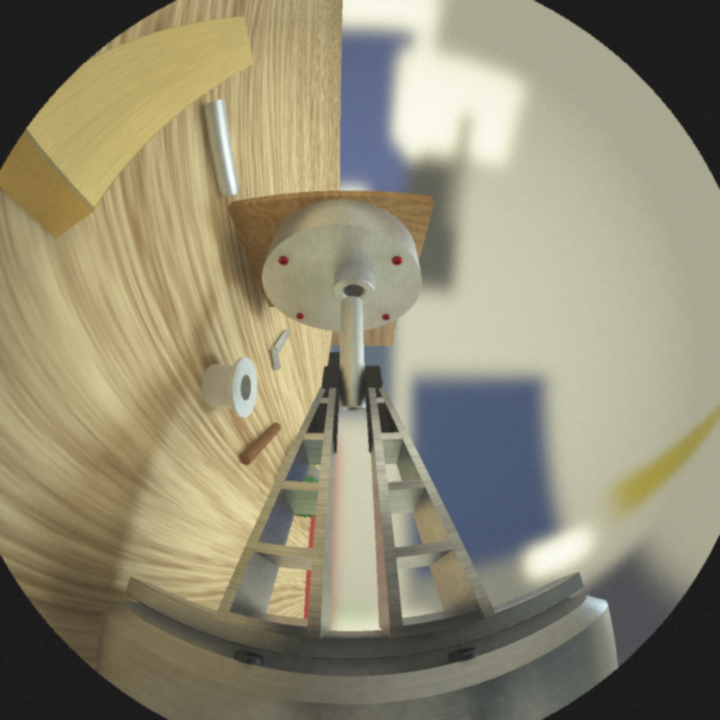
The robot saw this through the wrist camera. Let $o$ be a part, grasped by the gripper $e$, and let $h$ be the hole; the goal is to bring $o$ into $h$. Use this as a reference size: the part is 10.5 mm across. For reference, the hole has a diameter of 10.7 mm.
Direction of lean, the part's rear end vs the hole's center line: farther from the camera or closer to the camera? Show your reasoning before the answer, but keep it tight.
Tip at [351, 302]
50 mm back along its center line: [352, 405]
If it were straight, that would be at [349, 404]
The difference has a component of 1.6 px farther from the camera
At about 0.61 px/mm, that's 1.6 / 0.61 = 2.6 mm
Its rear end leans asin(2.6 / 50) = 3° that way, so its tip points closer to the camera
Final answer: Farther
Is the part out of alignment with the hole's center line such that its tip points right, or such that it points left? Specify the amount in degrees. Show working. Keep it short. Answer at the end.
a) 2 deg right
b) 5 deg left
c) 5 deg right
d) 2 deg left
Tip at [351, 302]
50 mm back along its center line: [352, 405]
If it were straight, that would be at [349, 404]
The difference has a component of 3.4 px right
At about 2.48 px/mm, that's 3.4 / 2.48 = 1.4 mm
Its rear end leans asin(1.4 / 50) = 2° that way, so its tip points left
Final answer: d
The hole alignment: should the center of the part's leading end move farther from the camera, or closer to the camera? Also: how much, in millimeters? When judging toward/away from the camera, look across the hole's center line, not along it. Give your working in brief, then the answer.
Tip at [351, 302], hole at [353, 292]
Gap along the axis ≈ 8.7 mm
Pushed straight in, it lands at [352, 289]
Its miss has a component of 3.5 px closer to the camera
Scale that way ≈ 1.26 px/mm
Offset = 3.5 / 1.26 = 2.8 mm
Final answer: 2.8 mm farther
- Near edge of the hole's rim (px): [353, 285]
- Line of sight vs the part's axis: 55 deg
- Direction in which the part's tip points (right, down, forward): [-0.01, -0.93, 0.36]
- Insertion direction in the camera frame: [0.01, -0.91, 0.41]
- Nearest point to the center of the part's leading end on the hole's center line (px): [353, 306]
